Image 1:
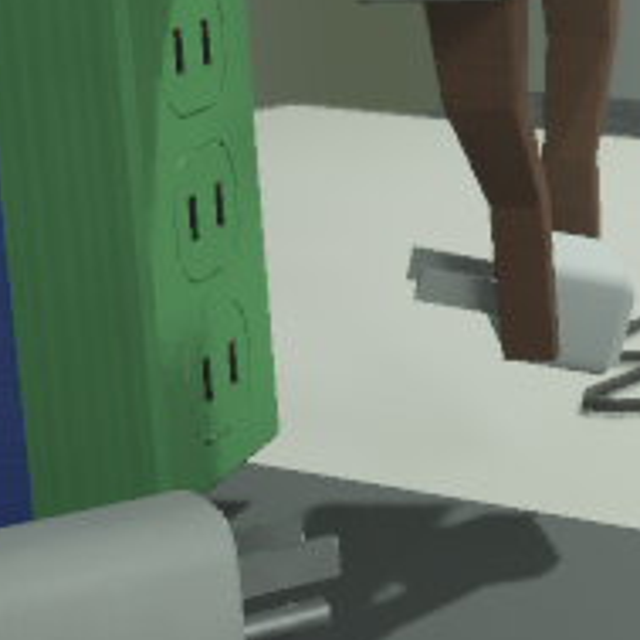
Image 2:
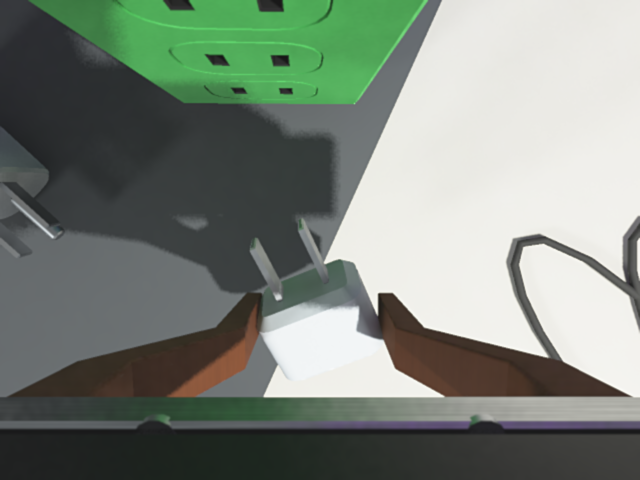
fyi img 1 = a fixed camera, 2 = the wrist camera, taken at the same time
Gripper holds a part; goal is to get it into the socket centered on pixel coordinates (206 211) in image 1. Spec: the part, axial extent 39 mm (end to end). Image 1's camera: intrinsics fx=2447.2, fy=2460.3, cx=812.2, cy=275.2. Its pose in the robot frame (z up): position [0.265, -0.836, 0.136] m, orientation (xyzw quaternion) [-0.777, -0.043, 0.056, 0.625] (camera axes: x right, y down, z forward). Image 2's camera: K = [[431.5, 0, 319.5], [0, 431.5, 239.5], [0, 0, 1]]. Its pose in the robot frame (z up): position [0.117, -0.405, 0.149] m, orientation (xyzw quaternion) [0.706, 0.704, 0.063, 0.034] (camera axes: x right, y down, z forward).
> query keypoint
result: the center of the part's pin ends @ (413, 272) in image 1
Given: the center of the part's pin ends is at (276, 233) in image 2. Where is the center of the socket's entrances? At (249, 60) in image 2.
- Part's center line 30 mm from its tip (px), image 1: (570, 301)
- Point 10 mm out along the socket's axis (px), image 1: (259, 211)
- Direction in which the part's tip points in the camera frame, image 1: [-0.93, -0.18, -0.32]
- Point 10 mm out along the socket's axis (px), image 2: (250, 111)
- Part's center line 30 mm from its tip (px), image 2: (323, 325)
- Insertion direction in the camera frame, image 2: [0.00, -0.99, -0.14]
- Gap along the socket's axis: 36.9 mm
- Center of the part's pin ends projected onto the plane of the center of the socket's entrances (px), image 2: (274, 75)
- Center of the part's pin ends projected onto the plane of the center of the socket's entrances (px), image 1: (221, 273)

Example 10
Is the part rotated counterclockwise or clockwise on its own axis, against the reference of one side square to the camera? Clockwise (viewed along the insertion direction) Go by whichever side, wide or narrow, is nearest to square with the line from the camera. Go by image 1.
Counterclockwise

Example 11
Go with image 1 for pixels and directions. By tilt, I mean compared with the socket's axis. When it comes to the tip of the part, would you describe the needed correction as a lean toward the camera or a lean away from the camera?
Away

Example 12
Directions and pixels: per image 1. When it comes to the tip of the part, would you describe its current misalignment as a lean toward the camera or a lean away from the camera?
Toward

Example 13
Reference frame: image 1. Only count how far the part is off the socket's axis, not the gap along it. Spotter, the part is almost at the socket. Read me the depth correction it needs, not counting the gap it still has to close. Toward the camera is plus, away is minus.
+6.6 mm

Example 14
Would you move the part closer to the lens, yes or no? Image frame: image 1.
Yes

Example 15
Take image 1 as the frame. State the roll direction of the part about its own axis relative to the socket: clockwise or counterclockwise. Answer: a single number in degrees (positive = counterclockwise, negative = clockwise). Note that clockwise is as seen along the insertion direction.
+2
